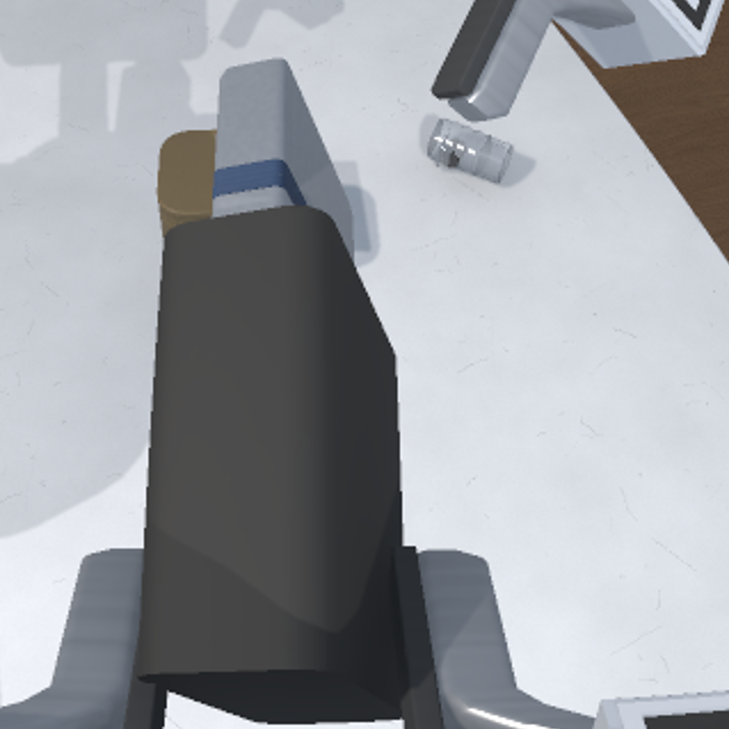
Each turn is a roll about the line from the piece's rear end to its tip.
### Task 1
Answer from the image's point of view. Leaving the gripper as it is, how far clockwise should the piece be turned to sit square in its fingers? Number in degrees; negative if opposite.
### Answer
17
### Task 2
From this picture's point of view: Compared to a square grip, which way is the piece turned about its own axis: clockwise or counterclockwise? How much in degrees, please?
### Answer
counterclockwise, 17 degrees
